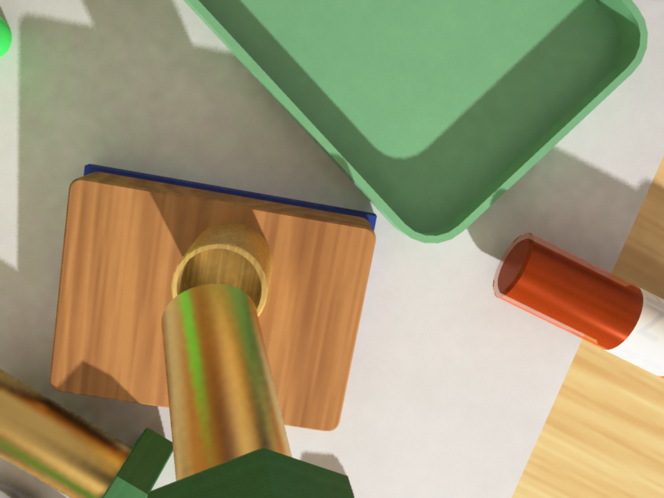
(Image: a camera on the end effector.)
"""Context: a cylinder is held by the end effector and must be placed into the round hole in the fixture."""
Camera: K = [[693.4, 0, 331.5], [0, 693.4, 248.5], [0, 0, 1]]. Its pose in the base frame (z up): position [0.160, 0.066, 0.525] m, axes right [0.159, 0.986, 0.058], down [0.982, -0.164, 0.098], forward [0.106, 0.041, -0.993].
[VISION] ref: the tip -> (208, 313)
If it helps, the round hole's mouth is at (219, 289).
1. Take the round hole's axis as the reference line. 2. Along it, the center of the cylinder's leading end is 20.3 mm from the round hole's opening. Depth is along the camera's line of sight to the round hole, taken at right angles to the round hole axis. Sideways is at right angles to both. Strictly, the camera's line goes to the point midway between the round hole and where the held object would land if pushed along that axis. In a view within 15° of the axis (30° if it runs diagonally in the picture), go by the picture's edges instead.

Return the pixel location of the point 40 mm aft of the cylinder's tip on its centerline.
(232, 452)
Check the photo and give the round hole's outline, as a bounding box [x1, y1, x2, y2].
[176, 248, 261, 329]
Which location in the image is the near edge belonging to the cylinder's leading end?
(226, 286)
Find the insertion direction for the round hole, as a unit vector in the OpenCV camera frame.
[-0.04, -0.22, 0.97]
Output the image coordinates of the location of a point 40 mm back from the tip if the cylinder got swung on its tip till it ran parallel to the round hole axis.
(179, 380)
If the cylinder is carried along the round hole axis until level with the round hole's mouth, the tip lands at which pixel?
(219, 290)
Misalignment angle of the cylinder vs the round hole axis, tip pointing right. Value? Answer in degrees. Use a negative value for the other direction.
-23
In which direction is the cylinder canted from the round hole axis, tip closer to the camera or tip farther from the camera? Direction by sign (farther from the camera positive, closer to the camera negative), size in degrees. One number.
-20
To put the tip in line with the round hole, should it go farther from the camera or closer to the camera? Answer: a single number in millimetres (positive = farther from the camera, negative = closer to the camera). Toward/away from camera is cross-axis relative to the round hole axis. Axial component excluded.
0
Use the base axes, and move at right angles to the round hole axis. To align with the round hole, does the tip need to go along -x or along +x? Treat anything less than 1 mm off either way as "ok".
ok
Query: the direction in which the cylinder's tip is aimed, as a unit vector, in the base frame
[-0.57, -0.11, -0.81]
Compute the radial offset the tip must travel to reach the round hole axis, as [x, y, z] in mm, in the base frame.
[-0.1, 0.1, 0.0]
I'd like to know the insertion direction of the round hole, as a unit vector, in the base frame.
[-0.12, 0.04, -0.99]
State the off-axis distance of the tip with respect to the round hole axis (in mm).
0 mm
